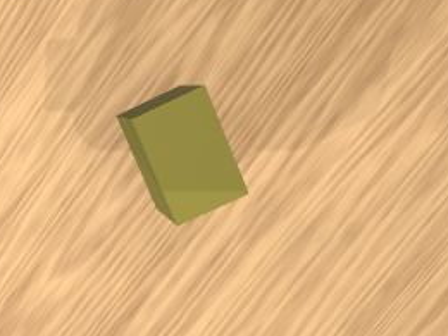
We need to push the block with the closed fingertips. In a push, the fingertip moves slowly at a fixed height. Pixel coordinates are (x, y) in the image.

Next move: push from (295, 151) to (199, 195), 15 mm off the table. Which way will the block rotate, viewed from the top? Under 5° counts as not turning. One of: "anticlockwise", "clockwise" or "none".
clockwise

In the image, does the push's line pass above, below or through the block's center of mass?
Below it

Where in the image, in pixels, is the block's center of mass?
(178, 152)

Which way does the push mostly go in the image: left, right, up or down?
left
